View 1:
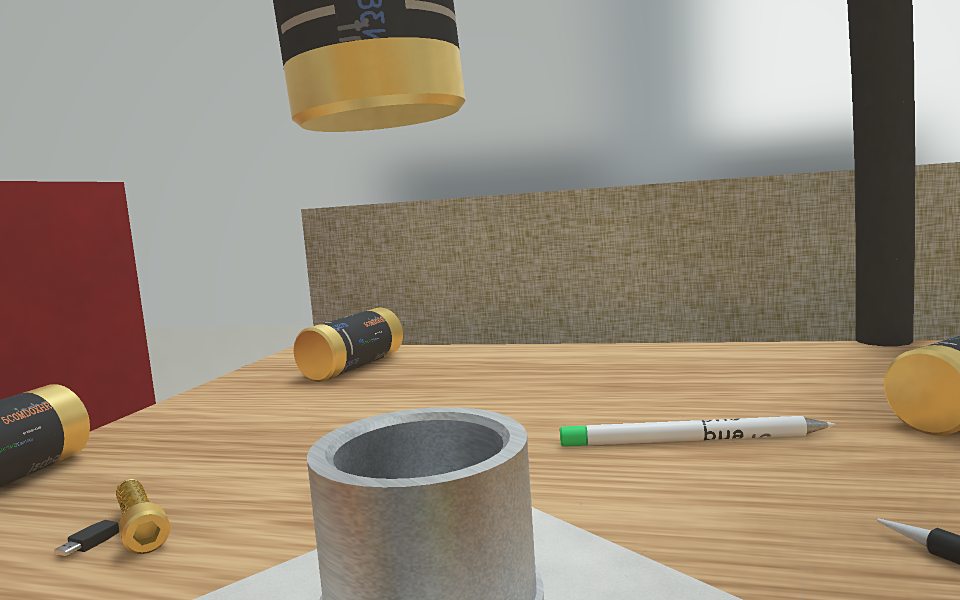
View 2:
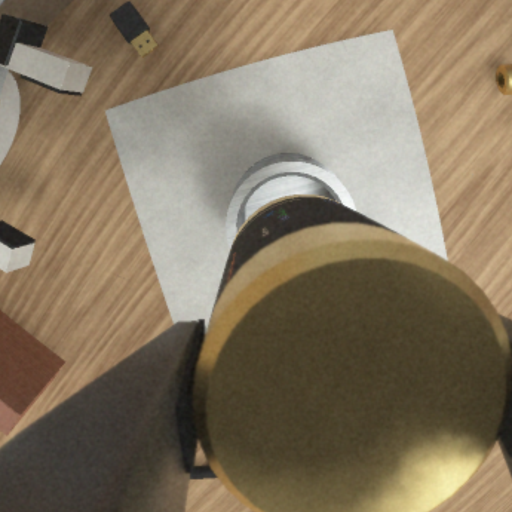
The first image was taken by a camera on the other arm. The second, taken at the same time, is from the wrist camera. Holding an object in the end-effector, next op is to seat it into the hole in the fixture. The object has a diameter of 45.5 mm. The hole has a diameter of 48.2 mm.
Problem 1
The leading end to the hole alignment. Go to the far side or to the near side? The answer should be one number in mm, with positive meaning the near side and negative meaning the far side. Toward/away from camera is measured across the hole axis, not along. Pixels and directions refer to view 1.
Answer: -0.6
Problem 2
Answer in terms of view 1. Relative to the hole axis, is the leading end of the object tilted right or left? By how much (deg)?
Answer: Right, 3°
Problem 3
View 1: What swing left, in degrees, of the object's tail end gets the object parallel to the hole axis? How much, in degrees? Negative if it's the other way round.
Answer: -3
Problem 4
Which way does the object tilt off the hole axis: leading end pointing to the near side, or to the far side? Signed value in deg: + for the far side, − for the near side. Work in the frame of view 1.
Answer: -1
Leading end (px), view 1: (381, 118)
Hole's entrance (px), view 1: (418, 441)
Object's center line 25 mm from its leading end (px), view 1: (367, 20)
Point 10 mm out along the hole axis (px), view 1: (415, 407)
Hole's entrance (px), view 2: (292, 227)
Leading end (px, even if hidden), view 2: (302, 268)
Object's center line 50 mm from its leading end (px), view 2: (322, 313)
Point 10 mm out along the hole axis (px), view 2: (293, 231)
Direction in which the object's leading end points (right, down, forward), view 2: [0.01, -0.26, 0.97]
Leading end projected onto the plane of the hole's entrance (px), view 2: (292, 222)
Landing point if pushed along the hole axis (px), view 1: (409, 442)
